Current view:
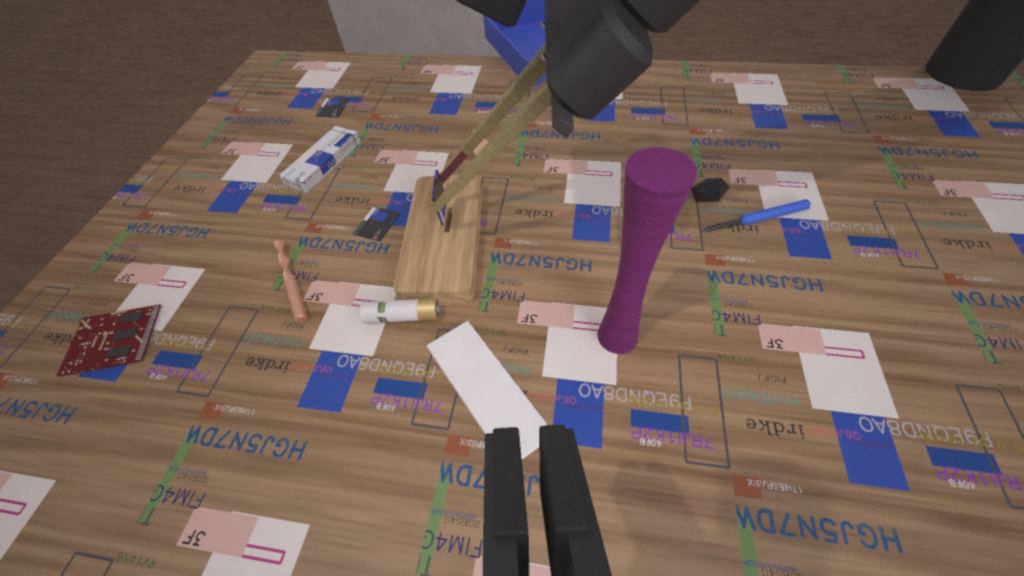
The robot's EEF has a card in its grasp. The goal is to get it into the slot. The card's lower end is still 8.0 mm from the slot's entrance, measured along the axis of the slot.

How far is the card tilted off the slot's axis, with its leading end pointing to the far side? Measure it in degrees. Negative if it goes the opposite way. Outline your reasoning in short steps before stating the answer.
If it were straight, the card would be seen about 47° from end-on
It's seen about 38° from end-on
Its tail end leans 47 - 38 = 9° to the near side, so its leading end points to the far side
So: 9
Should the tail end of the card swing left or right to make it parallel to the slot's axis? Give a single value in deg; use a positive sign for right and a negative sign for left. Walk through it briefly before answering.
Leading end at (444, 211)
30 mm back along its center line: (435, 185)
If it were straight, that would be at (436, 179)
The difference has a component of 2.4 px left
At about 1.48 px/mm, that's 2.4 / 1.48 = 1.6 mm
Its tail end leans asin(1.6 / 30) = 3° that way, so its leading end points right
So: 3
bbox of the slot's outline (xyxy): [443, 207, 452, 231]
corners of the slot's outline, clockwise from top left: (447, 207), (452, 207), (449, 231), (443, 231)
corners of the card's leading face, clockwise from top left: (444, 198), (447, 198), (444, 225), (441, 225)
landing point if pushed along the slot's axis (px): (446, 219)
